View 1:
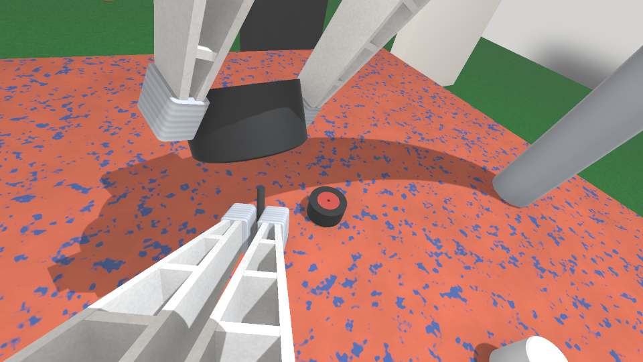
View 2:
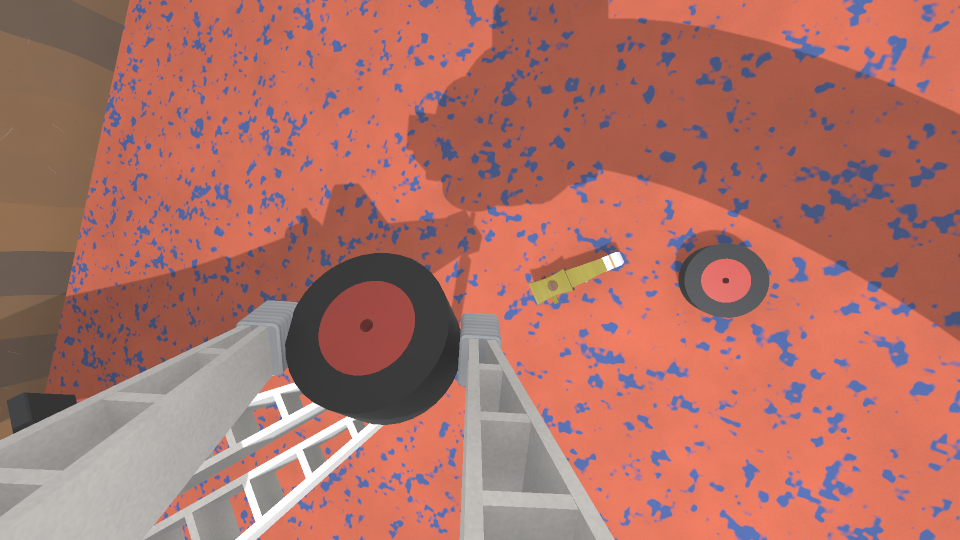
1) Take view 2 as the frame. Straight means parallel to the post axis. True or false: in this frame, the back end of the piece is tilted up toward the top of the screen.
True
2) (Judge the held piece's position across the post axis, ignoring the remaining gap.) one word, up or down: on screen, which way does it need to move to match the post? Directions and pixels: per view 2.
down
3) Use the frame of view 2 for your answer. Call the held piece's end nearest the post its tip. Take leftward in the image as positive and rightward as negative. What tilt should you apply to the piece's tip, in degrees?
8°
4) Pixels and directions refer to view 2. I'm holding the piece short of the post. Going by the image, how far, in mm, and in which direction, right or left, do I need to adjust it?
1.7 mm, right
